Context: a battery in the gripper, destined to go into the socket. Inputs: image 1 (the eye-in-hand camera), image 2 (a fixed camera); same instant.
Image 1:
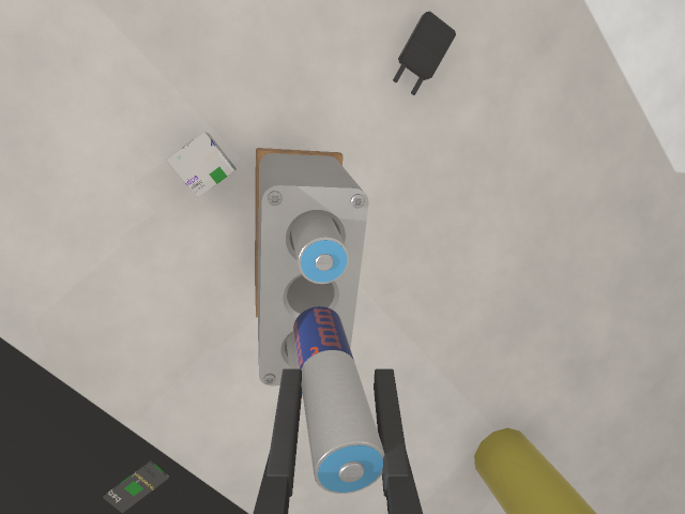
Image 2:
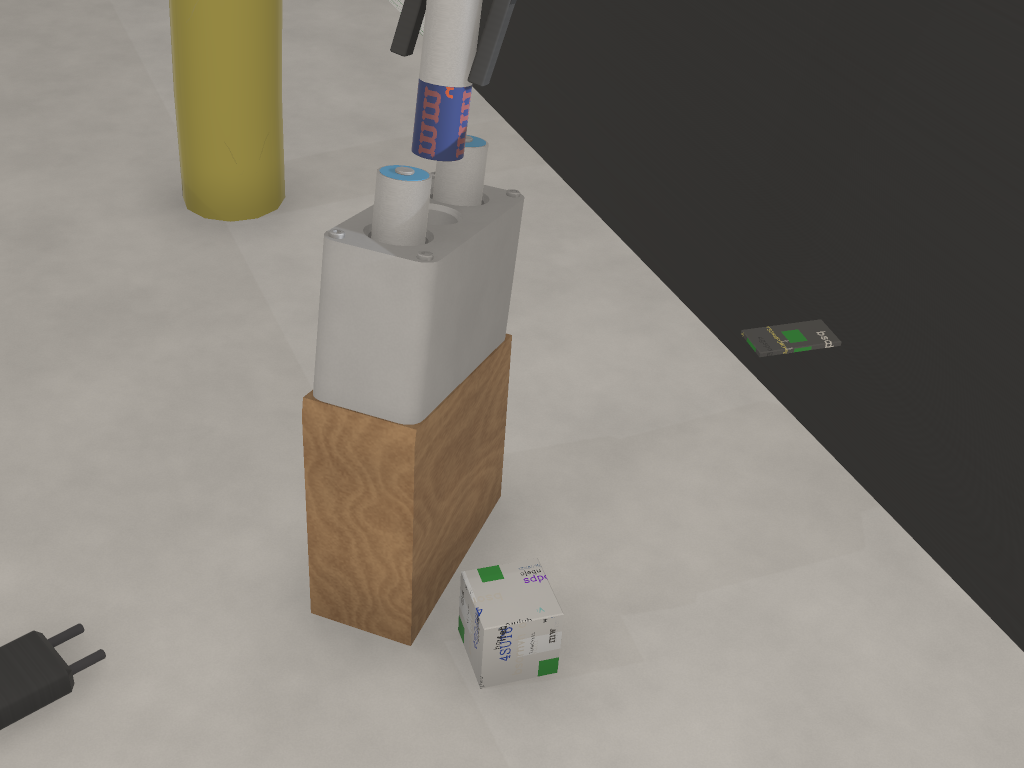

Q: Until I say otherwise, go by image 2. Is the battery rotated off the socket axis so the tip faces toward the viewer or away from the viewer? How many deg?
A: 0 degrees
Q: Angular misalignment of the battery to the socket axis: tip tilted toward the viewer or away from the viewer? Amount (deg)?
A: 0 degrees
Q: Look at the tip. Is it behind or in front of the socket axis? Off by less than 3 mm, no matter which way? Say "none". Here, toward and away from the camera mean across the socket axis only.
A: none
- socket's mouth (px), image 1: [311, 296]
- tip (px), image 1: [317, 326]
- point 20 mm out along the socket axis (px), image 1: [317, 319]
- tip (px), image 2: [437, 154]
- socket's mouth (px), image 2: [429, 213]
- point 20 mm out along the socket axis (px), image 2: [434, 166]
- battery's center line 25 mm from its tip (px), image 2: [444, 92]
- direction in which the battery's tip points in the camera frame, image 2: [-0.13, 0.90, 0.42]
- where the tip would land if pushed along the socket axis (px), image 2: [431, 213]
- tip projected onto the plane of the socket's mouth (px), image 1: [310, 297]
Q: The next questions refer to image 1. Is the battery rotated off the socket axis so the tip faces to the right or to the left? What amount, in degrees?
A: 0 degrees
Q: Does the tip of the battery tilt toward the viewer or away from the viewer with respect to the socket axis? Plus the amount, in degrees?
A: 0 degrees
